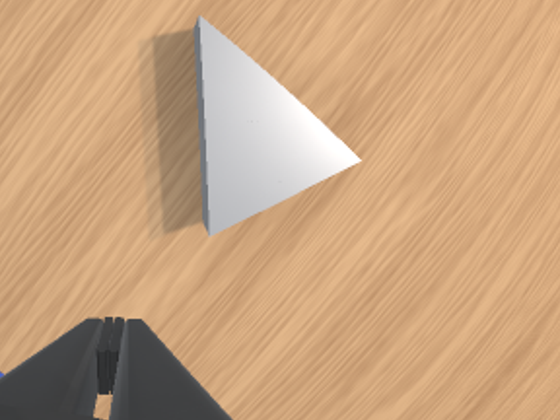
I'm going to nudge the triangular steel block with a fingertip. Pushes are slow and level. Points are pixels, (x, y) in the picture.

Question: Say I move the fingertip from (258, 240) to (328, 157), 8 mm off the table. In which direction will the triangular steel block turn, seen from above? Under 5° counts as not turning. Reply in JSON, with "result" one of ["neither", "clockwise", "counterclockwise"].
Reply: {"result": "counterclockwise"}
